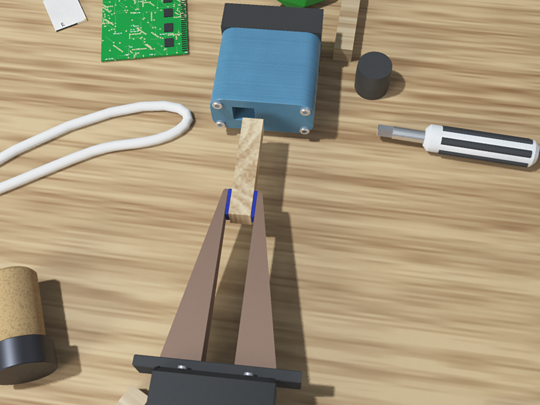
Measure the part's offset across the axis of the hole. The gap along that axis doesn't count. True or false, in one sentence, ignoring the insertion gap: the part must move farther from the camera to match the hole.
True, it must move farther from the camera.
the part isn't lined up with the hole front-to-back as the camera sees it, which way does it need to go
back, away from the camera
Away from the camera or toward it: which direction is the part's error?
Toward the camera.
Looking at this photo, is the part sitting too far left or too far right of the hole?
It's sitting too far right.
